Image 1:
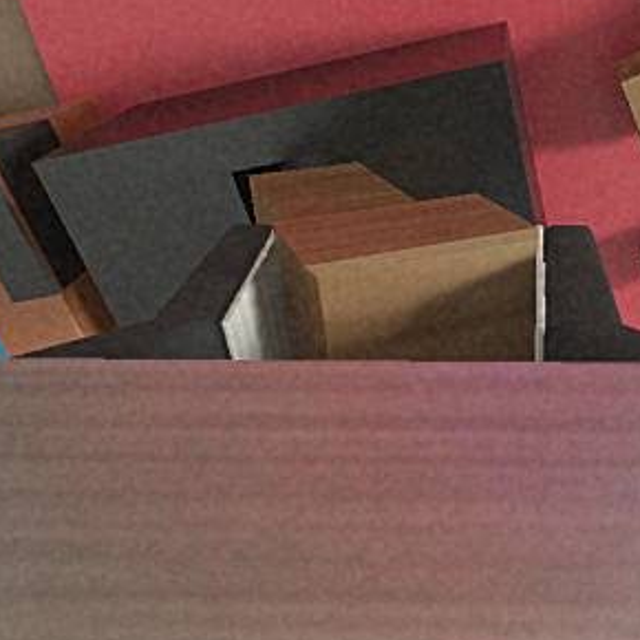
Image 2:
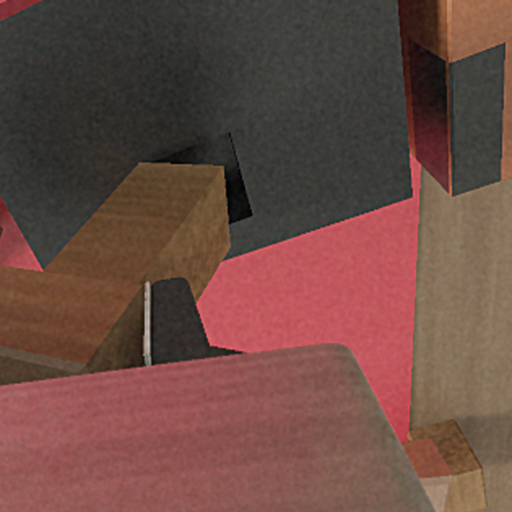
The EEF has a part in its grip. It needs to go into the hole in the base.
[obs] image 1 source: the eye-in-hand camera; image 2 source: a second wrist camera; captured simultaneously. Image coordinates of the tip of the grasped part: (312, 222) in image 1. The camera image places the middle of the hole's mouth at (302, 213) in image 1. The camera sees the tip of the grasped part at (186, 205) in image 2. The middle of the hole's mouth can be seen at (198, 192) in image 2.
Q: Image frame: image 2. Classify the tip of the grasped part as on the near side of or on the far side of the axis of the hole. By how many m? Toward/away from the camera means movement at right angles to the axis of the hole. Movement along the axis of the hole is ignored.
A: Far side, 0.0003 m

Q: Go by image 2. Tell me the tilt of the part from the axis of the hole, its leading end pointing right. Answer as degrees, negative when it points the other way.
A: 27

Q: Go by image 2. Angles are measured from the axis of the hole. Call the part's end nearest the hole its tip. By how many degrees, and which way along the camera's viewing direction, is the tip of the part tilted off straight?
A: 4° toward the camera

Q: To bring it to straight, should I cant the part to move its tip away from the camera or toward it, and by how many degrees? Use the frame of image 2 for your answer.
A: Tip away from the camera, 4°

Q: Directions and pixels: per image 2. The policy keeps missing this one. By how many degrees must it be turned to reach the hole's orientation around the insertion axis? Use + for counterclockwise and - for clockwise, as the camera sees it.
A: 12°

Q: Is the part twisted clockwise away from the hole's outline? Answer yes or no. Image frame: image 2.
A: Yes

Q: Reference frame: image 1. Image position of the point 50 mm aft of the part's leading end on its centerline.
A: (402, 320)

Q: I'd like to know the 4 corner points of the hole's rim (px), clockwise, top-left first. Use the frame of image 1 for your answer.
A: (230, 172), (337, 149), (370, 252), (270, 272)

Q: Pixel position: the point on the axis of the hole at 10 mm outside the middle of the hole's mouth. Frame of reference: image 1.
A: (288, 233)

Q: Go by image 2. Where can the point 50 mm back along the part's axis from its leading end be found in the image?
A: (73, 358)

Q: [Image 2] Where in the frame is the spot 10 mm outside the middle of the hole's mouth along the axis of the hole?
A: (201, 211)

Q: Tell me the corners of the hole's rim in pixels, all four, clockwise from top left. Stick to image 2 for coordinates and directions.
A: (140, 166), (229, 131), (253, 216), (170, 245)

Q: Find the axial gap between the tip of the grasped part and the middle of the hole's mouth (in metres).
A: 0.0053 m

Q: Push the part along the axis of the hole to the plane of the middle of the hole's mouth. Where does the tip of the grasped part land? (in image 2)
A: (184, 195)

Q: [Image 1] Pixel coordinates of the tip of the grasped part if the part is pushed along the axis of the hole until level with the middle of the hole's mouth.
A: (318, 211)
